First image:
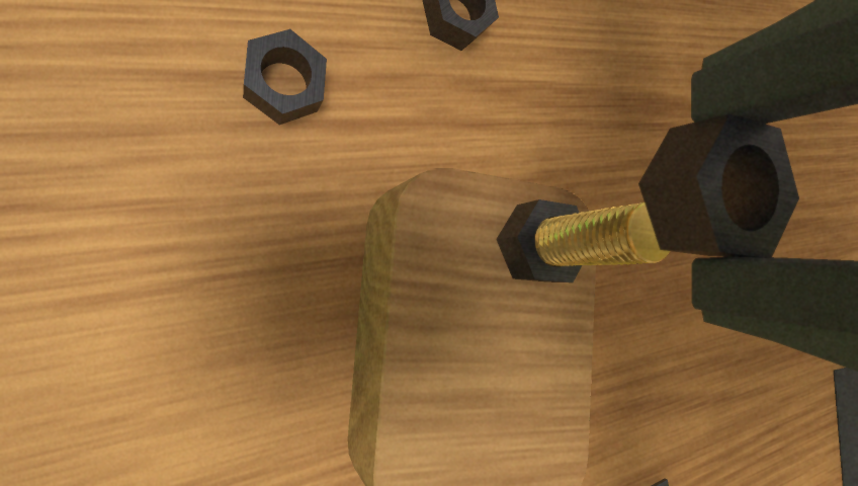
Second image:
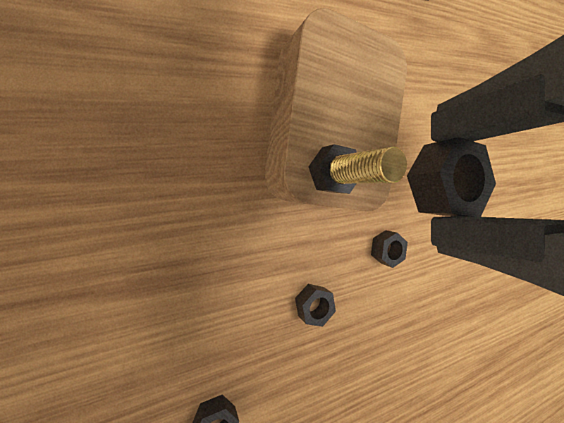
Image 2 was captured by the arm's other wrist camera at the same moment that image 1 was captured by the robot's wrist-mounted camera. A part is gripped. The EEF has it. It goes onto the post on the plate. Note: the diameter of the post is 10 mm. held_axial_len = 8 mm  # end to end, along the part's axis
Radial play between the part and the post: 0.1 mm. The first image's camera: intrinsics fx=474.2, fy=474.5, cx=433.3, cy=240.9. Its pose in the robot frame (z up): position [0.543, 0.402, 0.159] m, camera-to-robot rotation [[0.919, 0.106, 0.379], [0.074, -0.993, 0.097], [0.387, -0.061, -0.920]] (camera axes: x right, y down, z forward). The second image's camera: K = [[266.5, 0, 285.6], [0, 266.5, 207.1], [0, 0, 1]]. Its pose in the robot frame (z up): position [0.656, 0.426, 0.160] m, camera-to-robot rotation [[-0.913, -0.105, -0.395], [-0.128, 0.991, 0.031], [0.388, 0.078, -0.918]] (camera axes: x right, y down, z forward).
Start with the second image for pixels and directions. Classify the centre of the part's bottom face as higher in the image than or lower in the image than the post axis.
lower
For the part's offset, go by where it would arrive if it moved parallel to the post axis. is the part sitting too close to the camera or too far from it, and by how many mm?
too far from the camera, 3.2 mm
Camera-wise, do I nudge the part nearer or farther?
nearer
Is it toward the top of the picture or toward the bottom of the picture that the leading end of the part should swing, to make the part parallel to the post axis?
up
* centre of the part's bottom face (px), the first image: (688, 193)
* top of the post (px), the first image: (653, 232)
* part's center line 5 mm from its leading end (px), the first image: (723, 190)
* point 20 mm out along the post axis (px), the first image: (792, 218)
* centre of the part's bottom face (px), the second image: (433, 181)
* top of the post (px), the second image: (394, 164)
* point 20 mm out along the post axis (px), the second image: (470, 157)
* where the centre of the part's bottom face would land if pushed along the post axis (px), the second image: (403, 181)
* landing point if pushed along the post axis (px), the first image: (634, 203)
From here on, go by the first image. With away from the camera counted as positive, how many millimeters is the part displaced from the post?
-3.0 mm
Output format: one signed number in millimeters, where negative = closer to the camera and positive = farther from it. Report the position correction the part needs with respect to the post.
3.0
